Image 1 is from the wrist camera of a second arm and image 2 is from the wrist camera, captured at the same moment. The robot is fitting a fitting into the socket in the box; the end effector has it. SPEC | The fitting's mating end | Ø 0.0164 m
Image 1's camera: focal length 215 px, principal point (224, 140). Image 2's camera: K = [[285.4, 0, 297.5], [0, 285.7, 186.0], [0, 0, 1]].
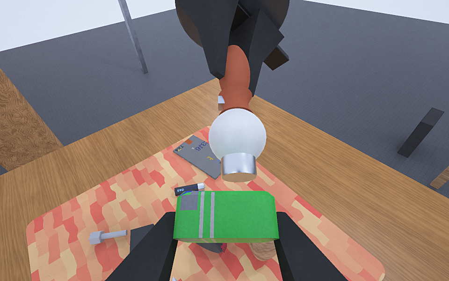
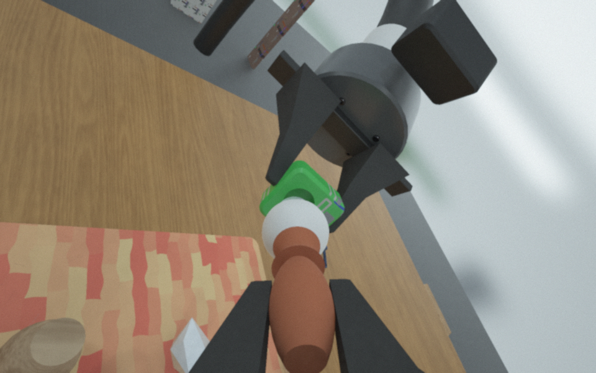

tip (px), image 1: (239, 177)
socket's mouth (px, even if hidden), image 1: (235, 199)
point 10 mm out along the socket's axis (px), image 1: (234, 176)
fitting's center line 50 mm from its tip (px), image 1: (234, 90)
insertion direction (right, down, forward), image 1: [0.00, 0.88, -0.47]
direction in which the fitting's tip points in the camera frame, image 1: [0.02, 0.90, -0.44]
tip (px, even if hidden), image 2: (293, 211)
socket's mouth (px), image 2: (298, 203)
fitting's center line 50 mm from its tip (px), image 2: (299, 276)
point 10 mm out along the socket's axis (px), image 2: (299, 211)
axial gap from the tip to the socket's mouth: 10 mm
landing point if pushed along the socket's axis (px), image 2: (293, 203)
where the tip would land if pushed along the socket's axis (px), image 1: (239, 200)

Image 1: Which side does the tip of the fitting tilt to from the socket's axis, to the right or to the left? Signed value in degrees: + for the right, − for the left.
1

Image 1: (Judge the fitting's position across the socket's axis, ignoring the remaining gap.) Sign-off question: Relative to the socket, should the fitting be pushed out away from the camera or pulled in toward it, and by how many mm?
In toward the camera, 2 mm

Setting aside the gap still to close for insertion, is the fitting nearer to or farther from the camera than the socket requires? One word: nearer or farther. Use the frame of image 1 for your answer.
farther

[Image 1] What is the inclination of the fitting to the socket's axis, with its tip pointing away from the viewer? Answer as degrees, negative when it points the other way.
1
